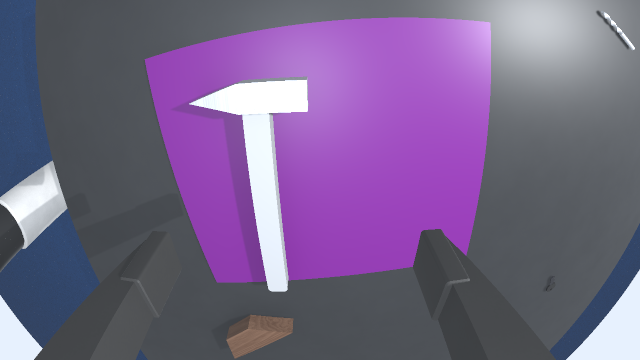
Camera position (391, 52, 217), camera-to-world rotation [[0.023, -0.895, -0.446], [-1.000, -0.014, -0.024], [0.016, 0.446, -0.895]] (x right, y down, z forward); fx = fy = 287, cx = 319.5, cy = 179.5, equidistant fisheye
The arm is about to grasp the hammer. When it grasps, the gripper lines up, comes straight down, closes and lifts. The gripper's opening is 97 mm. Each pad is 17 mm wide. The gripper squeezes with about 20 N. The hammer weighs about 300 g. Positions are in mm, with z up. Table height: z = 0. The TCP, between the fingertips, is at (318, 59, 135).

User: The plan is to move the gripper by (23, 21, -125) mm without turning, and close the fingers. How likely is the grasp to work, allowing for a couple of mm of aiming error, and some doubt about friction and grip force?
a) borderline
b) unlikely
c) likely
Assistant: a
